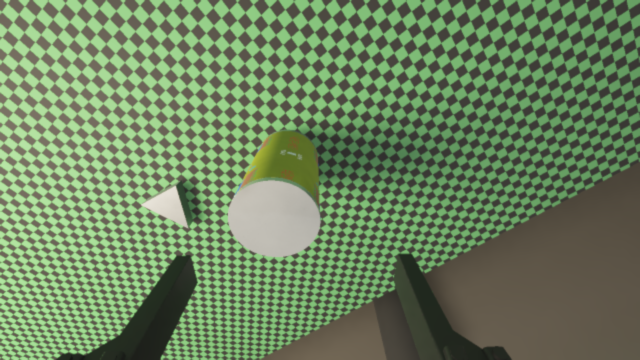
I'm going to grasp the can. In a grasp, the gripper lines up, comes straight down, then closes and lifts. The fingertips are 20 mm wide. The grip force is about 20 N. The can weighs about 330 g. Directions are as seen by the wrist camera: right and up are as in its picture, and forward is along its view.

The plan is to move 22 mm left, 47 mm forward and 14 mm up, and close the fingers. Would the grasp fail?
Yes.
